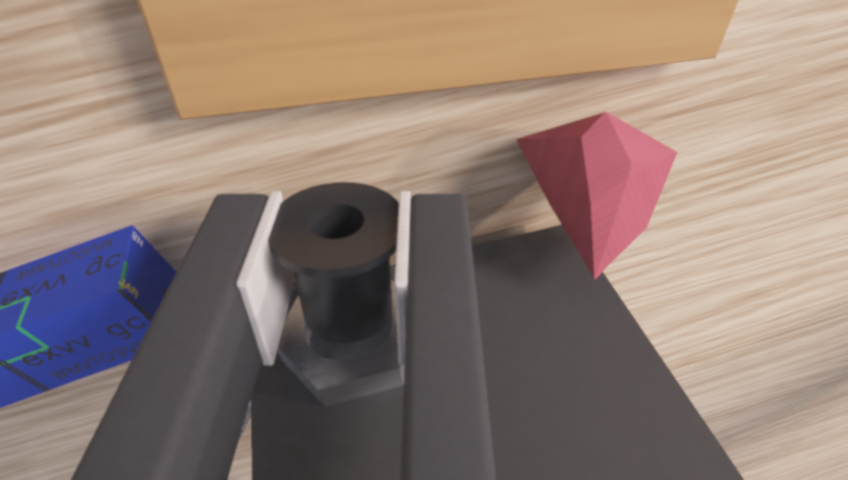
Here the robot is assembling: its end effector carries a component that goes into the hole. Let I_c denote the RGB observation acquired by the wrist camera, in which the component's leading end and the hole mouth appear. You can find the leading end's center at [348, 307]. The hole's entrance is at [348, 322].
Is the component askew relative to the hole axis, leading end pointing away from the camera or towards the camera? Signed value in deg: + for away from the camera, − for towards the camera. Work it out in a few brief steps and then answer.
Leading end at [348, 307]
20 mm back along its center line: [337, 232]
If it were straight, that would be at [327, 238]
The difference has a component of 3.1 px away from the camera
At about 3.76 px/mm, that's 3.1 / 3.76 = 0.8 mm
Its rear end leans asin(0.8 / 20) = 2° that way, so its leading end points towards the camera
Answer: -2
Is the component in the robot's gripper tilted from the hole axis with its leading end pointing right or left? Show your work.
Leading end at [348, 307]
20 mm back along its center line: [337, 232]
If it were straight, that would be at [327, 238]
The difference has a component of 11.4 px right
At about 5.66 px/mm, that's 11.4 / 5.66 = 2.0 mm
Its rear end leans asin(2.0 / 20) = 6° that way, so its leading end points left
Answer: Left
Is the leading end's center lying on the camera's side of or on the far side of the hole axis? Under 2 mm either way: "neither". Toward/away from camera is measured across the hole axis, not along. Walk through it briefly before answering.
Leading end at [348, 307], hole at [348, 322]
Gap along the axis ≈ 4.1 mm
Pushed straight in, it lands at [351, 319]
Its miss has a component of 1.5 px away from the camera
Scale that way ≈ 3.75 px/mm
Offset = 1.5 / 3.75 = 0.4 mm
Answer: neither
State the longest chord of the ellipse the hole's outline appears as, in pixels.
90
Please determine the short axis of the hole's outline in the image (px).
70
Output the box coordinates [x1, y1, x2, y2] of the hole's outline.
[304, 288, 392, 360]
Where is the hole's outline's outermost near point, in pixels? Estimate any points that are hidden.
[359, 357]
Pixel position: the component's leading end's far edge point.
[339, 278]
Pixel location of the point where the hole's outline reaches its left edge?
[305, 336]
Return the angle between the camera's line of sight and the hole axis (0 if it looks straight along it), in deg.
38
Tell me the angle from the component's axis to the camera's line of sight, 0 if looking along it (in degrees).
43
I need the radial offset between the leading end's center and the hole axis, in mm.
0.9
